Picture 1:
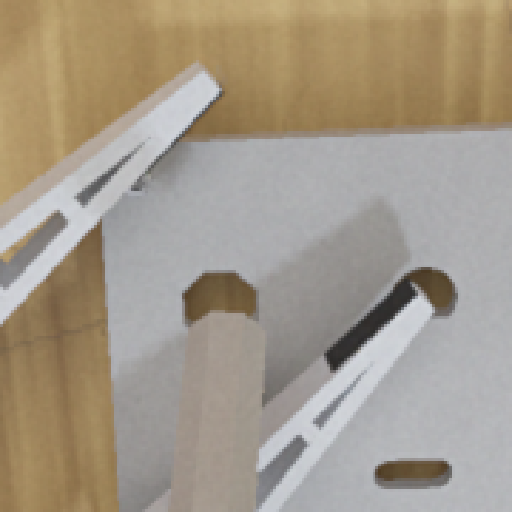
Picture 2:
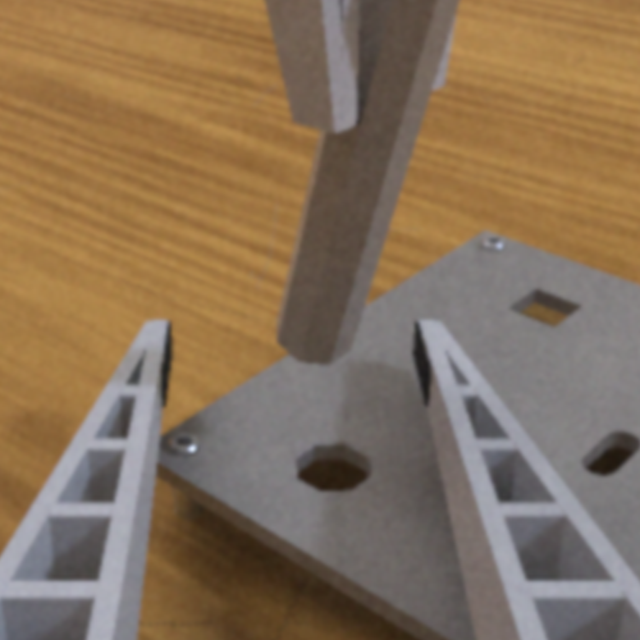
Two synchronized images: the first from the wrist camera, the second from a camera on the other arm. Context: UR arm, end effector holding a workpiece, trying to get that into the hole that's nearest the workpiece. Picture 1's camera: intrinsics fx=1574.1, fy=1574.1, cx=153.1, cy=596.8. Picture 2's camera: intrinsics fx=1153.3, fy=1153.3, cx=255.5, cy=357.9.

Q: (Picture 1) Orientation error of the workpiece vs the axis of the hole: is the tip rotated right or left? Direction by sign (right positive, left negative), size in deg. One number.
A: 7

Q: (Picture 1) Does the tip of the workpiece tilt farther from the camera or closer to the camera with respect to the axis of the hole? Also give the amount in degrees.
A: closer, 17°

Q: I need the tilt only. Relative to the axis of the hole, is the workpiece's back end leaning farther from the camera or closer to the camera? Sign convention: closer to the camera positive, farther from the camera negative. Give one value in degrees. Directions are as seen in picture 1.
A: -17

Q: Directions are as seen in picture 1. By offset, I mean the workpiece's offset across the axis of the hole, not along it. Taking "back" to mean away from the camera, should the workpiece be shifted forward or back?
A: back

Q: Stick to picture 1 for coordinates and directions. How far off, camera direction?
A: 4.6 mm too close to the camera.

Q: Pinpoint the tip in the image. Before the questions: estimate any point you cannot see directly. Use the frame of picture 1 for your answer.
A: (226,338)

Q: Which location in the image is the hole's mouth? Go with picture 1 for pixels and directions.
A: (219,307)

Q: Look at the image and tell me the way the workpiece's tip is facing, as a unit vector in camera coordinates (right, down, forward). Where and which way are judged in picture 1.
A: [0.09, -0.78, 0.62]

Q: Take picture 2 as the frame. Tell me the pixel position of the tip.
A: (313,337)

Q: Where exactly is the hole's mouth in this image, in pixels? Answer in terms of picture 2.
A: (332,466)

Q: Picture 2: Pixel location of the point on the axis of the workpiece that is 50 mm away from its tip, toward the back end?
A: (384,69)

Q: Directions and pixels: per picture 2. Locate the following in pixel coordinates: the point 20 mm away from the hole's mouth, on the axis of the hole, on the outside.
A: (335,364)

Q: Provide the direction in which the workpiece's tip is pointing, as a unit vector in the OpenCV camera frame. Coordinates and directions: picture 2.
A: [-0.14, 0.63, 0.76]

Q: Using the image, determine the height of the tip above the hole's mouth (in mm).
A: 22.7 mm

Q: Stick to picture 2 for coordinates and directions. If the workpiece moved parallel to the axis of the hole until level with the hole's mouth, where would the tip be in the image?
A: (311,453)

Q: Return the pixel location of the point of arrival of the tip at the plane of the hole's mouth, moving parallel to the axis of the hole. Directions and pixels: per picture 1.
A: (220,280)

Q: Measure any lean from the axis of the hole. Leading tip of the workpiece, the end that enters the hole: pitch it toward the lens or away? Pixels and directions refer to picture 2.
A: Toward the lens

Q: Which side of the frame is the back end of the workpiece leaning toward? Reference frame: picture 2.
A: Right

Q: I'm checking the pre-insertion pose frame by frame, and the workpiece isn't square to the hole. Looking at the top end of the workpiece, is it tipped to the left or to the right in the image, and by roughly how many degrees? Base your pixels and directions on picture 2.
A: To the right, about 10°
